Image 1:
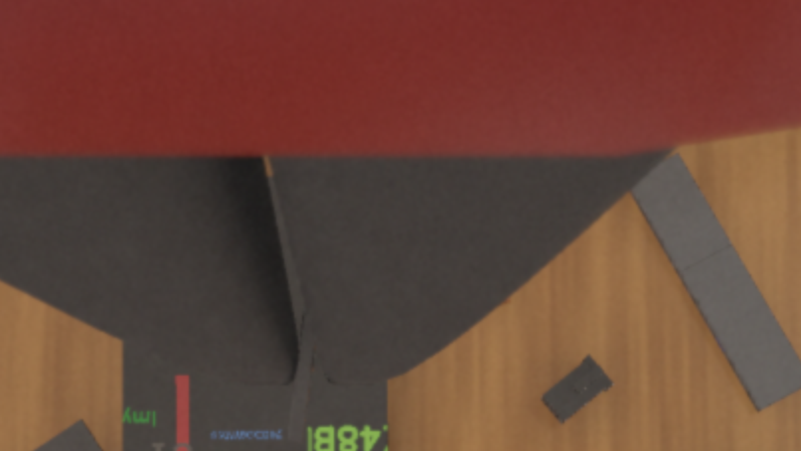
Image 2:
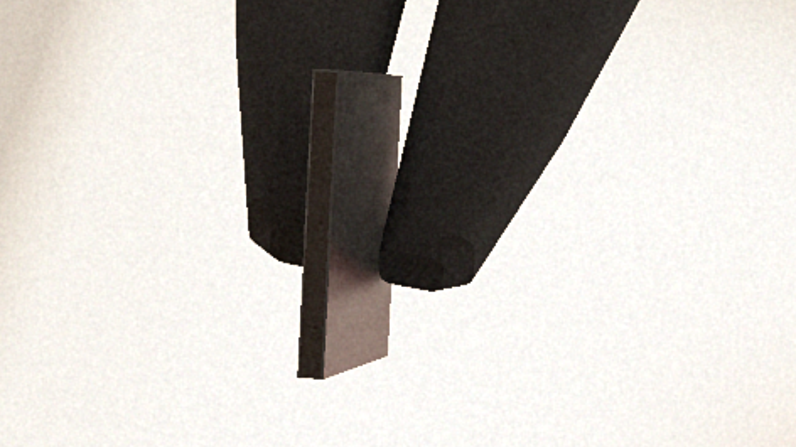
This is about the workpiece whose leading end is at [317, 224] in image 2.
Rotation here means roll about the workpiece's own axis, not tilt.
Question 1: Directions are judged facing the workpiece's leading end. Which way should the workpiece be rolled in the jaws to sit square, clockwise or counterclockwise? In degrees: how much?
clockwise, 8°
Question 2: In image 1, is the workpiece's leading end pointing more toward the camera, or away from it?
away
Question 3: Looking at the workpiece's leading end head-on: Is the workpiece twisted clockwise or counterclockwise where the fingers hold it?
counterclockwise
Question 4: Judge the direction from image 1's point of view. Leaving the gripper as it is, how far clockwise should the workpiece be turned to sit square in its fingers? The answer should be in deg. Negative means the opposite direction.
-8
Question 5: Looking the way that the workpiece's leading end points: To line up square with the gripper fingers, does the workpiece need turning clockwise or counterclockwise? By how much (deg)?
counterclockwise, 8°
